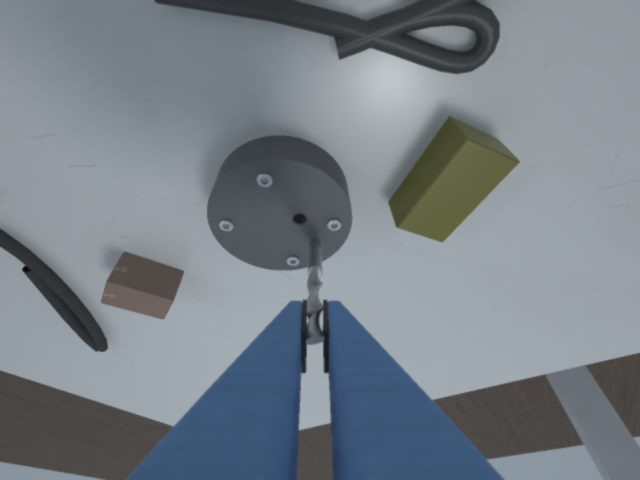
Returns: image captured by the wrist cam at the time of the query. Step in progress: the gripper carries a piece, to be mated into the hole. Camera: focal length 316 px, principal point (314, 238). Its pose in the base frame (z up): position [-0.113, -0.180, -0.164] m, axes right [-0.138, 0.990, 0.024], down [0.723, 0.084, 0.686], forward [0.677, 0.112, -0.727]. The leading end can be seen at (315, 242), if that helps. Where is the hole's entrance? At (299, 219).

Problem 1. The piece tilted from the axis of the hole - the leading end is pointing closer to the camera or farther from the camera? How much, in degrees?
Farther, 21°
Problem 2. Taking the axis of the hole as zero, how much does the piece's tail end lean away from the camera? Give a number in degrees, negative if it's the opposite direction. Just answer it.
-21
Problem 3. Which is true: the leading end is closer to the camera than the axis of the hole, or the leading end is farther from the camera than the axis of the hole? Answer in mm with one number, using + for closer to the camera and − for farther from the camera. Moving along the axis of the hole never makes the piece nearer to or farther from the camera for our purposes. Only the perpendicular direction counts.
-11.0
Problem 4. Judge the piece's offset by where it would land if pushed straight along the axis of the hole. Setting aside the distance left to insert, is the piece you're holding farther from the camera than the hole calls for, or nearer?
Farther
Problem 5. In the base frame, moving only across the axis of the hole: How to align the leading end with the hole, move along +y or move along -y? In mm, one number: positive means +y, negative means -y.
-7.8
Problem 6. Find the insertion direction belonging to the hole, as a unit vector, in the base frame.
[0.00, 0.00, -1.00]
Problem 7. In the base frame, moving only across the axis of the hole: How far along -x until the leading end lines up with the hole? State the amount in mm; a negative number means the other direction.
10.0
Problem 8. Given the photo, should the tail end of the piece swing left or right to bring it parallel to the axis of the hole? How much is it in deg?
Right, 1°
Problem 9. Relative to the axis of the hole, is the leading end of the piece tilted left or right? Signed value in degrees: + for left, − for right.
-1
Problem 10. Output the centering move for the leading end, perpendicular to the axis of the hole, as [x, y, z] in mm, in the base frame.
[-10.0, -7.8, 0.0]
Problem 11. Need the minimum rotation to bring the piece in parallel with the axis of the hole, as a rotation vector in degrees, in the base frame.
[-4, 21, 0]
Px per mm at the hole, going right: 2.4
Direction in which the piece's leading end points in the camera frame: [0.00, -0.38, 0.93]
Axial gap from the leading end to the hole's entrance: 2.4 mm
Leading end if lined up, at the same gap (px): (299, 223)
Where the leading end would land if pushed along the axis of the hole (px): (314, 238)
